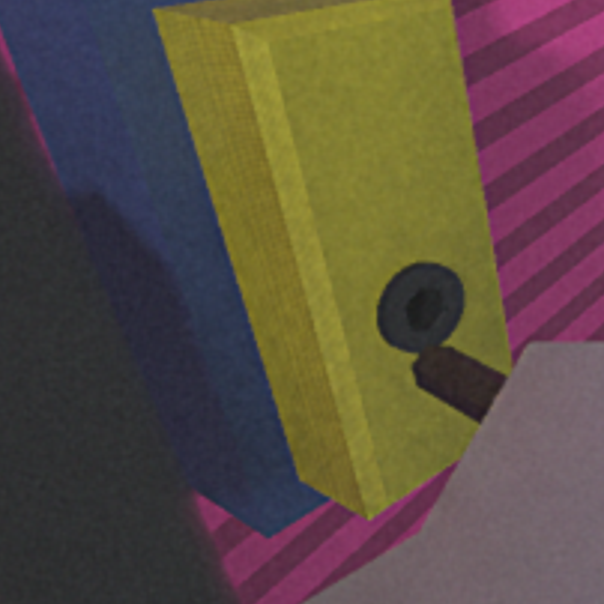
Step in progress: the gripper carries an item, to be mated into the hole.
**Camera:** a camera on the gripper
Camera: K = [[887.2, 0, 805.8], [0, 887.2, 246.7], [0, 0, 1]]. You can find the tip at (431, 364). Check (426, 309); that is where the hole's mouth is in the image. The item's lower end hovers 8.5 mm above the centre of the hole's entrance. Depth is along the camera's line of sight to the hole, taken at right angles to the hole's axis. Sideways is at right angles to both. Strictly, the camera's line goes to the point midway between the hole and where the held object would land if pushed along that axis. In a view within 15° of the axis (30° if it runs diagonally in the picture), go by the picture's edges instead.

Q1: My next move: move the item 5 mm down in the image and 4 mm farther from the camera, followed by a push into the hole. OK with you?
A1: Not yet. That move goes the wrong way. Swing the item's back end 3° up in the image and 5° farther from the camera, pivoting on its tip. Twist it 2° clockwise, as seen from its back end. Shift the item 5 mm up in the image and 4 mm farther from the camera. Then slide it straight in.

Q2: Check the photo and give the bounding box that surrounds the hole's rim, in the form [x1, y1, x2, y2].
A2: [407, 288, 445, 329]

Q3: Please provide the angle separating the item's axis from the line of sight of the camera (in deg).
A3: 39

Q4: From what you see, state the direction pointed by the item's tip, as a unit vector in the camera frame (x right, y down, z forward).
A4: [-0.80, -0.25, 0.55]

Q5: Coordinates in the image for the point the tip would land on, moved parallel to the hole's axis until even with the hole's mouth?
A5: (377, 341)
